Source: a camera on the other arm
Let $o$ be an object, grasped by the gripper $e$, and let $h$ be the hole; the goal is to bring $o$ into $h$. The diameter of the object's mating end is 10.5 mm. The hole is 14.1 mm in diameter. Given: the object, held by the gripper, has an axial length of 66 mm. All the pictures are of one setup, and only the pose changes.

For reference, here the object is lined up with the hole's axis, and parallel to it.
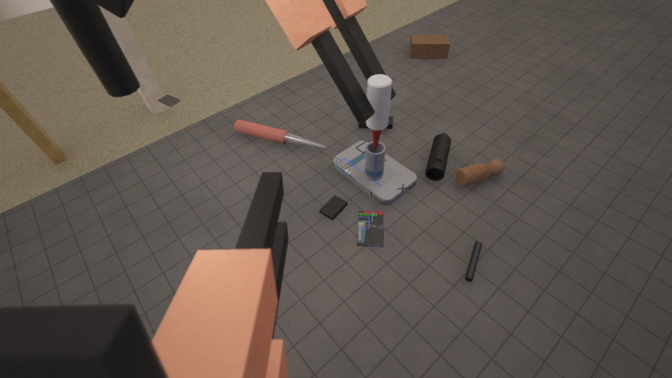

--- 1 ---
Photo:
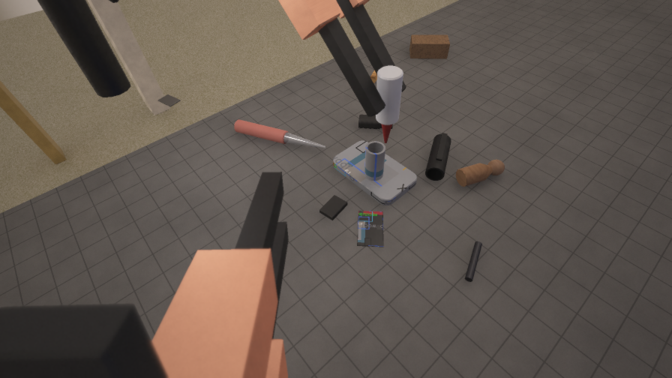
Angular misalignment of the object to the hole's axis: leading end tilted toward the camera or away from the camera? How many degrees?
2° away

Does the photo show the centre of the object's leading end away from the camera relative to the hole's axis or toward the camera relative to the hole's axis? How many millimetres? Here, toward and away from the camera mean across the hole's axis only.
4.9 mm toward

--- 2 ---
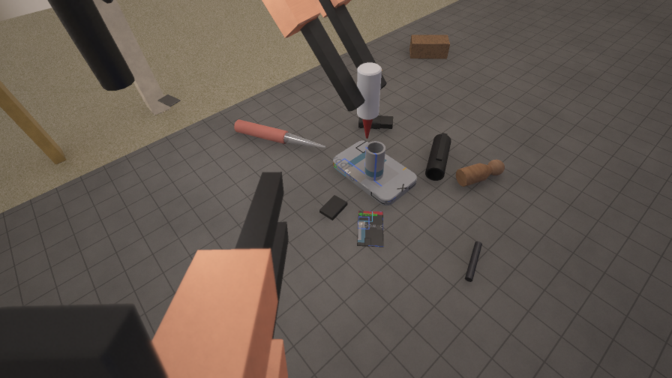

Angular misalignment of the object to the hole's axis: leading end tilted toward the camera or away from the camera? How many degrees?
0°

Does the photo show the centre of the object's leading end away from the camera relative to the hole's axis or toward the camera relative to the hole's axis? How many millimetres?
5.5 mm away

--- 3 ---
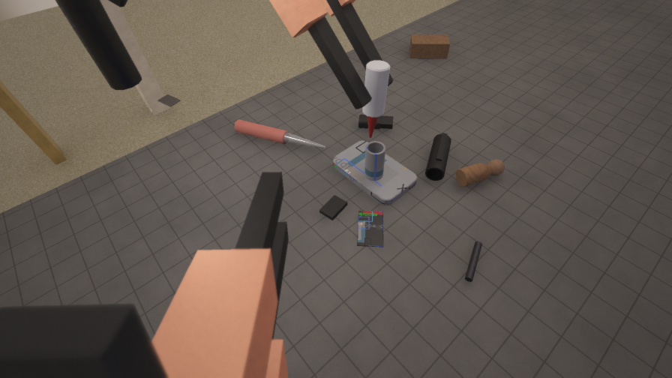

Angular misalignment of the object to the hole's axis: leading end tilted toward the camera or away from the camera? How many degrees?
4° toward

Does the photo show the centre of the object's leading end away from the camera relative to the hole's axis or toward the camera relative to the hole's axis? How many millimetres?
7.3 mm away

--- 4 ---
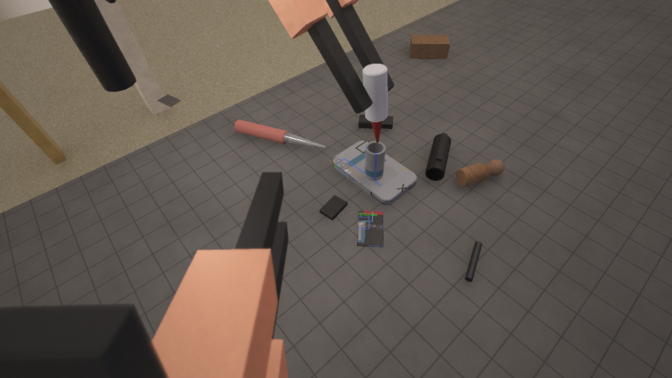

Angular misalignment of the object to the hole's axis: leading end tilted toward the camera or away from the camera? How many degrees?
3° toward

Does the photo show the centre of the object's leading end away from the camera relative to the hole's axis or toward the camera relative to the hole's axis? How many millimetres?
1.8 mm toward

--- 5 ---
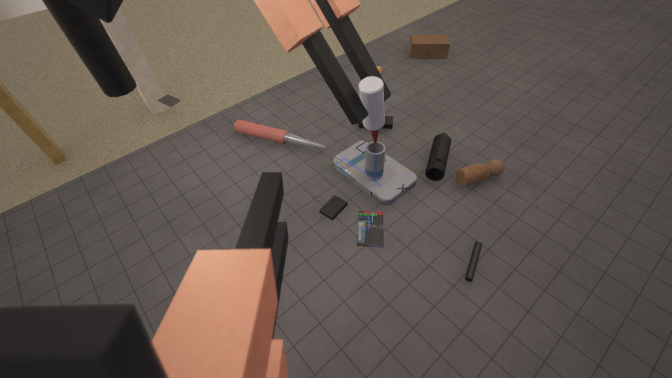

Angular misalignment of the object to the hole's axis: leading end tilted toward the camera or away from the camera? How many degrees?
10° away

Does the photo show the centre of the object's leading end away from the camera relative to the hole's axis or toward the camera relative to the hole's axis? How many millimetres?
3.3 mm away

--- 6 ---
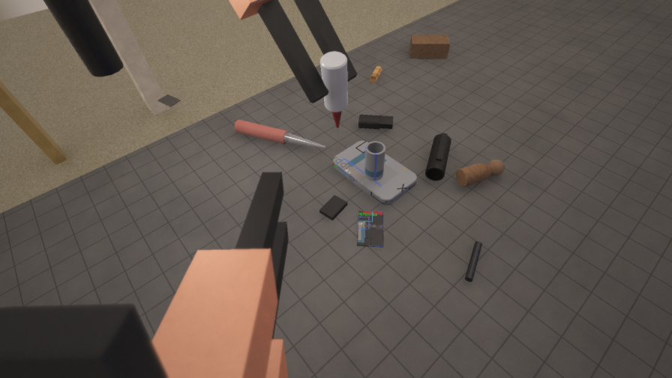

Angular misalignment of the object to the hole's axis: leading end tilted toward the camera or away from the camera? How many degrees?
10° away

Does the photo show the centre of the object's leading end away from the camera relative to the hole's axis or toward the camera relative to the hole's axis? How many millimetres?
1.9 mm toward

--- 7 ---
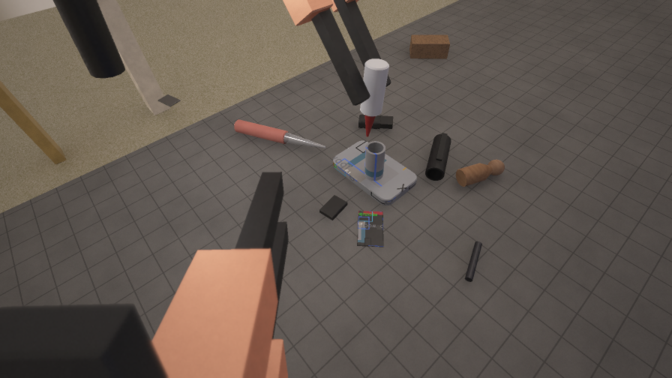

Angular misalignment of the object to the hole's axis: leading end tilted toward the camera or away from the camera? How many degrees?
4° toward

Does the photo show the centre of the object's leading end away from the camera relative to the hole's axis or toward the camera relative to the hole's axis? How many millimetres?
5.6 mm away
